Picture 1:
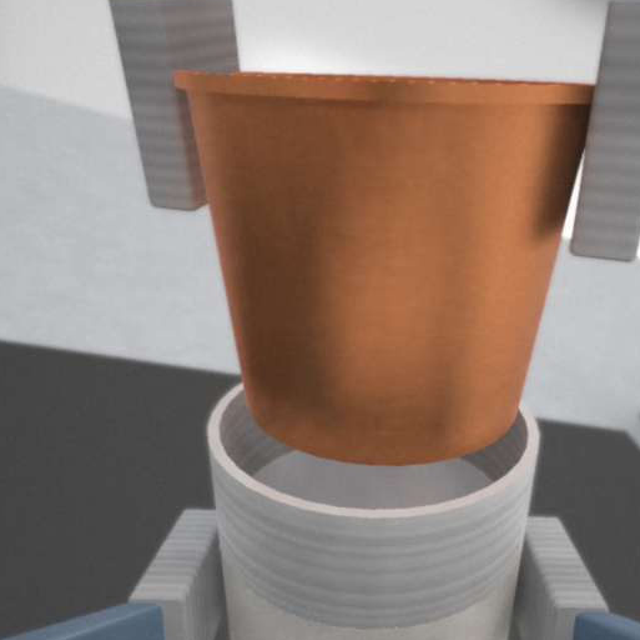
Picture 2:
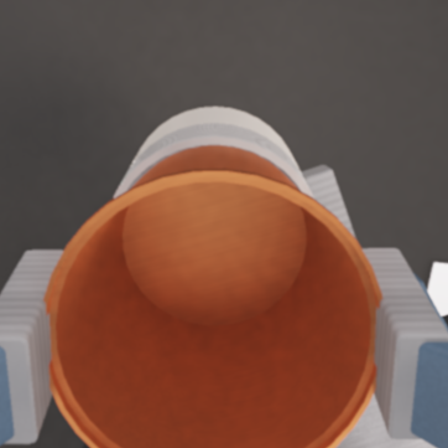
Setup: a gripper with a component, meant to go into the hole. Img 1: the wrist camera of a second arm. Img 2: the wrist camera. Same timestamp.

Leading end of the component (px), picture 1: (382, 392)
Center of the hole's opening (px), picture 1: (374, 416)
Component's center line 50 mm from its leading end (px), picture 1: (391, 107)
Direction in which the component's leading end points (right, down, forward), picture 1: [-0.03, 0.89, 0.46]
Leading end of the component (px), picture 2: (214, 238)
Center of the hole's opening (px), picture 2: (213, 246)
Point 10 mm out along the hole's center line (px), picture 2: (213, 260)
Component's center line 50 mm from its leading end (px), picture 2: (213, 329)
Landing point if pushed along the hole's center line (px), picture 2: (214, 234)
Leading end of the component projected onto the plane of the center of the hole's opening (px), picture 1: (382, 408)

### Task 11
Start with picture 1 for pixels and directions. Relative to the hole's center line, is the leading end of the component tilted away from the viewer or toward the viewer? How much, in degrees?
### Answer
0°

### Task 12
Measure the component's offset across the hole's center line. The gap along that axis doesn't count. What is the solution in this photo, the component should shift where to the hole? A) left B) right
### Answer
A

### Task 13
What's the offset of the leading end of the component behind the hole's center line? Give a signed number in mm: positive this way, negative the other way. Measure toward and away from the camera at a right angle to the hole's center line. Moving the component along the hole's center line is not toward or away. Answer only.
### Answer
3.4

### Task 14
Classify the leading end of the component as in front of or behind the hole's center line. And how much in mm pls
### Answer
Behind, 3.4 mm
